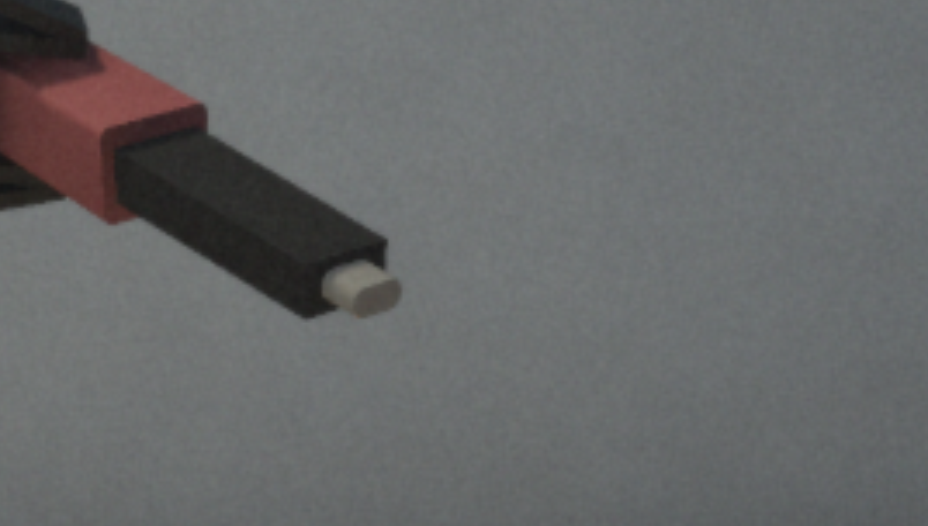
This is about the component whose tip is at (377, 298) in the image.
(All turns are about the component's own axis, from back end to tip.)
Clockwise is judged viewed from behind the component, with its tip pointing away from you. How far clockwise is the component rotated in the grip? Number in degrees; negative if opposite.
13
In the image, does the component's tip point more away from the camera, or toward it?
Toward
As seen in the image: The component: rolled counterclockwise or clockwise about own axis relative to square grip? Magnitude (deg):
Counterclockwise, 13°
